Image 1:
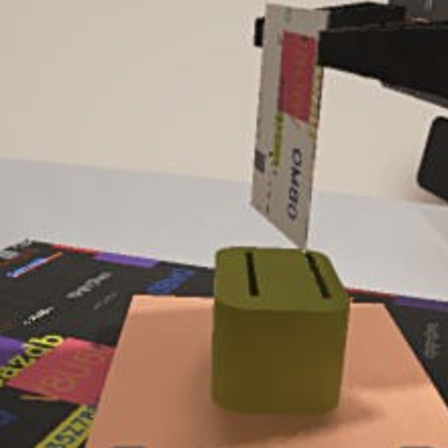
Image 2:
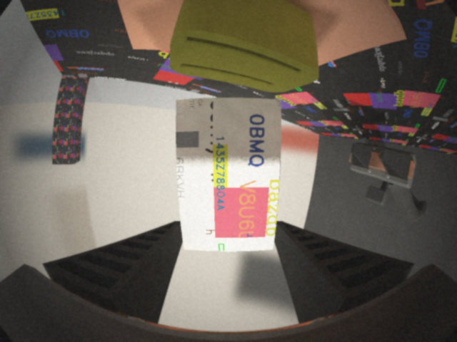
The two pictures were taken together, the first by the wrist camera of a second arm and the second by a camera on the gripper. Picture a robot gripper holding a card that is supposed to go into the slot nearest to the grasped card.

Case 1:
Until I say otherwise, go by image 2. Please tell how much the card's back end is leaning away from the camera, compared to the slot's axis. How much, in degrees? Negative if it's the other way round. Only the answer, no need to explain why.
1

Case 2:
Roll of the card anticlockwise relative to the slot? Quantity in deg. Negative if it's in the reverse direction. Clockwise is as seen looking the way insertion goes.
19

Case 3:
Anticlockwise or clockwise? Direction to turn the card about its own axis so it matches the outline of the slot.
clockwise

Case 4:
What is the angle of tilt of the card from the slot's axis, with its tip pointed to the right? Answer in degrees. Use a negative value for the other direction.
-5

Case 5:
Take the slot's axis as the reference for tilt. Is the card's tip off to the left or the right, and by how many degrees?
The left, 5°

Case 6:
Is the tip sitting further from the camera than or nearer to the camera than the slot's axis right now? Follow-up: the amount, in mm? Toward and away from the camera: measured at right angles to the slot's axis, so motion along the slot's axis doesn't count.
9.0 mm nearer

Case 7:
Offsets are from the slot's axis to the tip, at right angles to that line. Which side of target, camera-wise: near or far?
Near.

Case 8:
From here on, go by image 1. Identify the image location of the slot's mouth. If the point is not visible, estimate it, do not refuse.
(251, 271)

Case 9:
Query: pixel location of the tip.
(275, 226)

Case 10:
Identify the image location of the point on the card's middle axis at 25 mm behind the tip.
(281, 165)

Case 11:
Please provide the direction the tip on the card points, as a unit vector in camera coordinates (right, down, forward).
[-0.08, 0.93, 0.36]

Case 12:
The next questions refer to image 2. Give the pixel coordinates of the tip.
(228, 97)

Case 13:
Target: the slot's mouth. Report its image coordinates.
(230, 73)

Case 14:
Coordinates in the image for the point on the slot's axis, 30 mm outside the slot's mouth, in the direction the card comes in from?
(225, 122)

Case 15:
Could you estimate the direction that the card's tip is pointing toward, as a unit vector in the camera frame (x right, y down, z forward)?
[0.00, -0.99, -0.16]

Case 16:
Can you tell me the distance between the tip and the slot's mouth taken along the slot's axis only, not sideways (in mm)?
18.0

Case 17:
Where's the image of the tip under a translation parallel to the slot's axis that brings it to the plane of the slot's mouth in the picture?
(231, 66)

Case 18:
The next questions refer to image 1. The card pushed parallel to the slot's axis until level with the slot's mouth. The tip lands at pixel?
(272, 269)

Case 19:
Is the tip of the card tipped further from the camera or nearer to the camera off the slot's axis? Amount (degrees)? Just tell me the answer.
6 degrees further

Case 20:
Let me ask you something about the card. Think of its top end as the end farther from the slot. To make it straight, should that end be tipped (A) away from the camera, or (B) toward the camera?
A
